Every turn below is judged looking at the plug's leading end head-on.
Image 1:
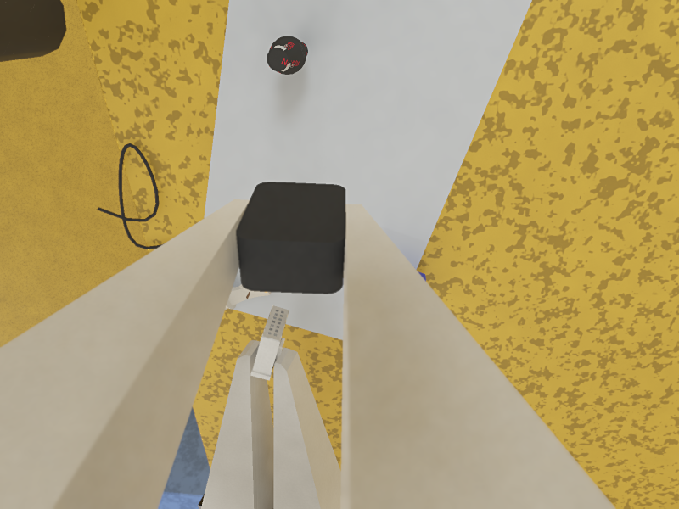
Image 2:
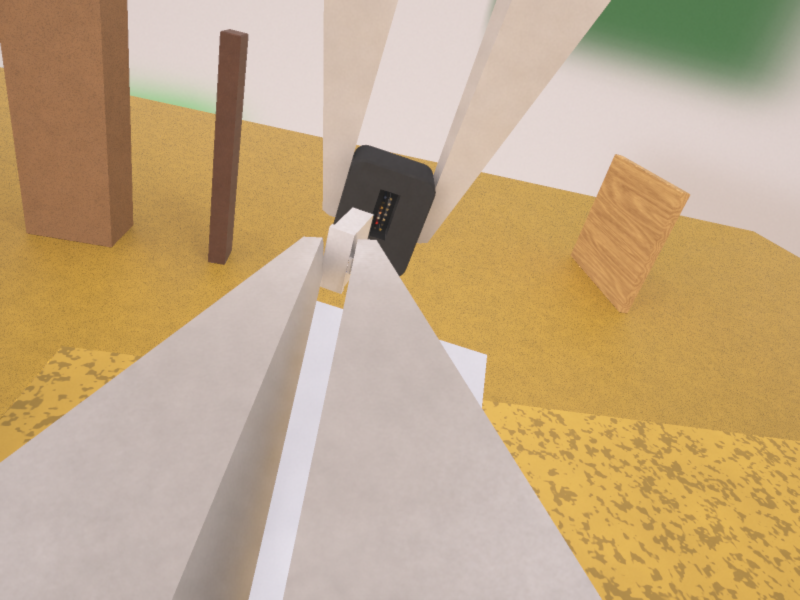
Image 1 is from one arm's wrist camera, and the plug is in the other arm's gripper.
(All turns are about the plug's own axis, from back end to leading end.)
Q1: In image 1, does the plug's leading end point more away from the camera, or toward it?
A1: Toward
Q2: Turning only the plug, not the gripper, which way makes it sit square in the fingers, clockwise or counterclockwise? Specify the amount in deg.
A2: 12 deg clockwise
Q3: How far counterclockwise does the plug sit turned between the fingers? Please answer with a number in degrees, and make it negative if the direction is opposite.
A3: 12
